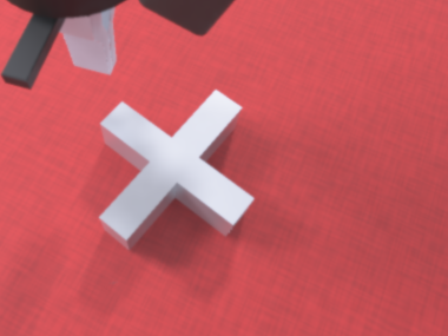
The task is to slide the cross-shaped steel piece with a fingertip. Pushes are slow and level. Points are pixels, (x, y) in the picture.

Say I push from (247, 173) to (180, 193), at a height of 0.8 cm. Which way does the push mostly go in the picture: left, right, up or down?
left

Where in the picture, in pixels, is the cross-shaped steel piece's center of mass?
(173, 168)

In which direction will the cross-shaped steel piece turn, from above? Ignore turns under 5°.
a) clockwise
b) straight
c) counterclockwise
a
